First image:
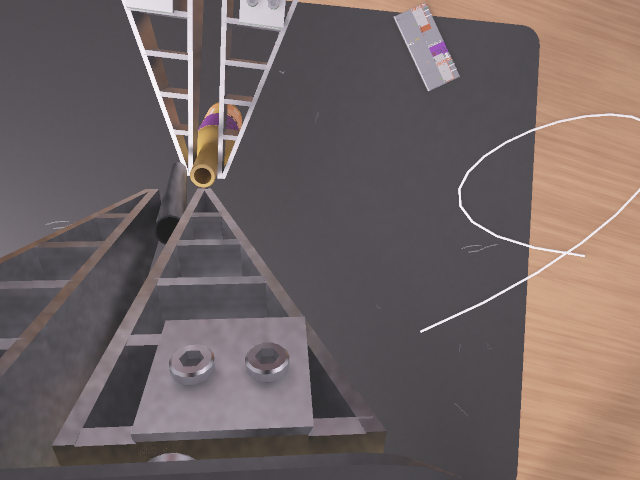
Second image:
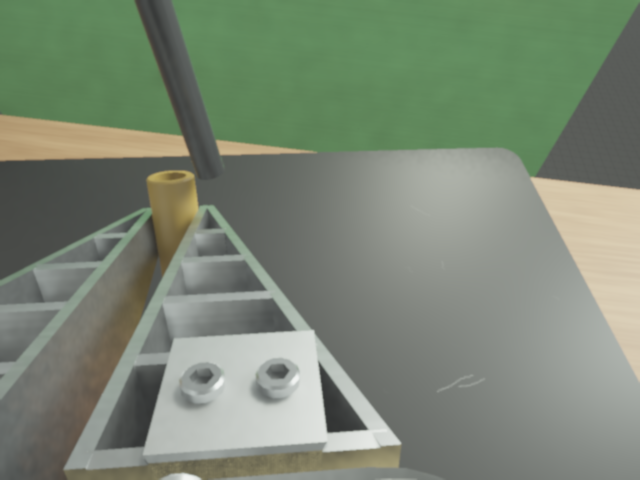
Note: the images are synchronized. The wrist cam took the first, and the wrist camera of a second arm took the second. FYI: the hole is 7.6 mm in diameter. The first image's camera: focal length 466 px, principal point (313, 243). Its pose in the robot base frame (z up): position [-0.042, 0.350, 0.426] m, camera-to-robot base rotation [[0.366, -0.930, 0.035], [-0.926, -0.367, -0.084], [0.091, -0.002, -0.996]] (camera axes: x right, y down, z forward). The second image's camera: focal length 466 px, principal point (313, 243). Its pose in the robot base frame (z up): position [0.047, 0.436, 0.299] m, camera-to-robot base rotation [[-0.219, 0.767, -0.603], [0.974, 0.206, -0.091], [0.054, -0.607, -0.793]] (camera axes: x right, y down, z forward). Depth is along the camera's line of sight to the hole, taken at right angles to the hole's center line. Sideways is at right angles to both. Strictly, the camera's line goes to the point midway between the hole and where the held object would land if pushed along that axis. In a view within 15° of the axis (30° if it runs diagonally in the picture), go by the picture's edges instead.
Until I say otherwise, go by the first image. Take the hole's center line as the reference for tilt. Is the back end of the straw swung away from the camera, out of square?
No
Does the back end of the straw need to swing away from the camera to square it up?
Yes
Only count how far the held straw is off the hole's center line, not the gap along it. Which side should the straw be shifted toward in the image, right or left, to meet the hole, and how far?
Right, 10.1 mm
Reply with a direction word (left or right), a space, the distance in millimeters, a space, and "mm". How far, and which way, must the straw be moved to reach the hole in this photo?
right 10.1 mm
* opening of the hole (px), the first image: (202, 176)
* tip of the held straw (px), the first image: (178, 170)
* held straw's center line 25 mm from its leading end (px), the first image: (177, 178)
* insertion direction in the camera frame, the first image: [-0.07, -0.49, 0.87]
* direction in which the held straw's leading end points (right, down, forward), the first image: [-0.25, -0.27, 0.93]
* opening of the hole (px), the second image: (170, 176)
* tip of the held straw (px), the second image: (210, 172)
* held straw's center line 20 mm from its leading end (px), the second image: (183, 89)
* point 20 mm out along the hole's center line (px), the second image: (157, 88)
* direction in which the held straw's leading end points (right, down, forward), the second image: [0.16, 0.77, 0.62]
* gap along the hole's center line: 1.1 mm
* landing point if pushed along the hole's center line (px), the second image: (211, 177)
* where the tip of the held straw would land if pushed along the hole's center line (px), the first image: (179, 169)
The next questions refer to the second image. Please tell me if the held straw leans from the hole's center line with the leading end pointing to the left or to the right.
right
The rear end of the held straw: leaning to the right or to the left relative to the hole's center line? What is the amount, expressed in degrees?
12° left
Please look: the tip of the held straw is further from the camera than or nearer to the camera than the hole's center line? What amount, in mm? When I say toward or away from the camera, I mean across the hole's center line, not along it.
3.9 mm nearer
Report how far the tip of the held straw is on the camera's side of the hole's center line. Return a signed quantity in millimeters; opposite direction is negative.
+3.9
